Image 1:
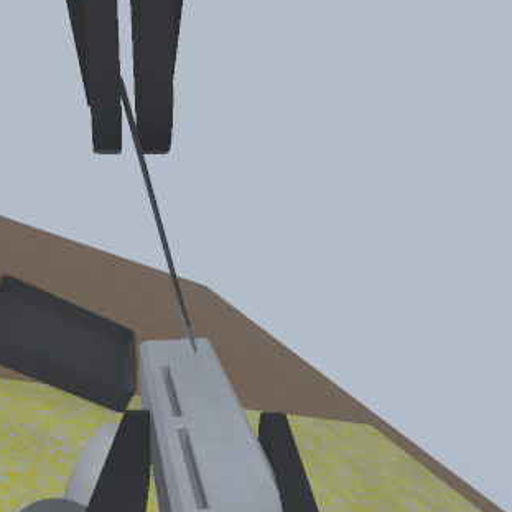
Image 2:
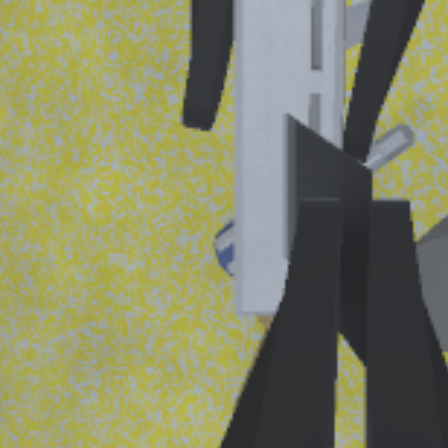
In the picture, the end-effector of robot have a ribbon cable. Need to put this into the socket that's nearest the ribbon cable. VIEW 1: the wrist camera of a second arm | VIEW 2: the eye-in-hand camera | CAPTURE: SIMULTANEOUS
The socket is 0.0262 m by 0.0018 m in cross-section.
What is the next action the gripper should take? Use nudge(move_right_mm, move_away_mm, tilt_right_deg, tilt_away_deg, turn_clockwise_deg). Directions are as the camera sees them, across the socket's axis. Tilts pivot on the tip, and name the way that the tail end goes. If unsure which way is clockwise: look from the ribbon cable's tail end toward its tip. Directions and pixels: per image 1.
nudge(-4.4, -0.5, 14, 10, 0)

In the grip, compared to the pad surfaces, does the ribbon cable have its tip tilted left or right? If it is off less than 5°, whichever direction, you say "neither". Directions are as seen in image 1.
Right
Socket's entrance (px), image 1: (170, 387)
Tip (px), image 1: (190, 337)
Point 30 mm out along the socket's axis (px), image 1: (169, 259)
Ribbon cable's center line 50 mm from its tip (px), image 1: (126, 103)
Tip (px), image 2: (285, 184)
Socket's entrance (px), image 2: (314, 164)
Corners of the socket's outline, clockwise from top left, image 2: (310, 94), (320, 95), (318, 231), (308, 231)
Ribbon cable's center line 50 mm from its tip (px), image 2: (358, 260)
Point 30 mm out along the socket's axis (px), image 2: (305, 223)
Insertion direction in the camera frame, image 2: [-0.05, -0.23, 0.97]
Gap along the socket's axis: 12.1 mm
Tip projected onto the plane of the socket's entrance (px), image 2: (290, 163)
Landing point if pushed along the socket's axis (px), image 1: (189, 386)
